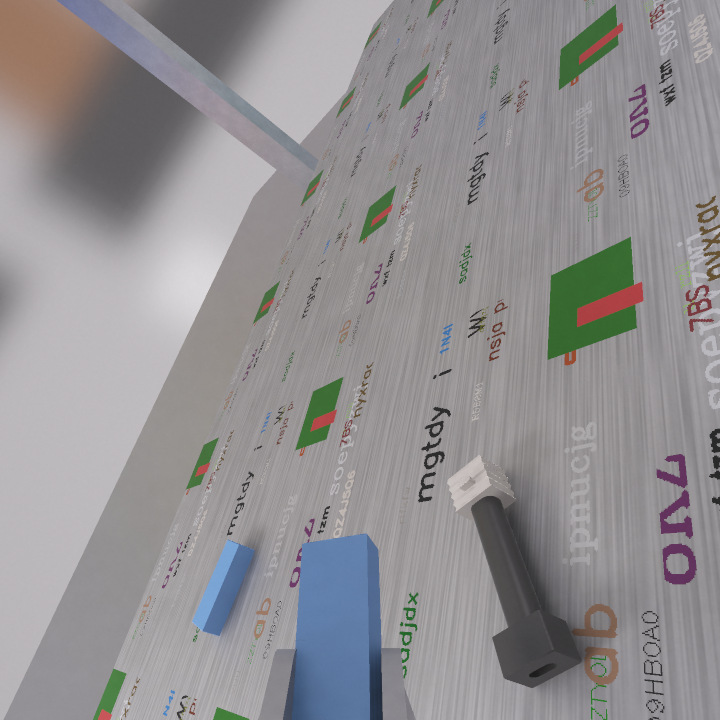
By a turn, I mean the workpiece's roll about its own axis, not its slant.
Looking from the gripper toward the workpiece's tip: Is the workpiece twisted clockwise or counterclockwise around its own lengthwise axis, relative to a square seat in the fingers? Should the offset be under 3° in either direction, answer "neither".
Counterclockwise
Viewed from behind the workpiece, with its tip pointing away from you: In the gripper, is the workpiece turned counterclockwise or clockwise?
Counterclockwise
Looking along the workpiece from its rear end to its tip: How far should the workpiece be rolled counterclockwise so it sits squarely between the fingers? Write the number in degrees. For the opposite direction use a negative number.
-17
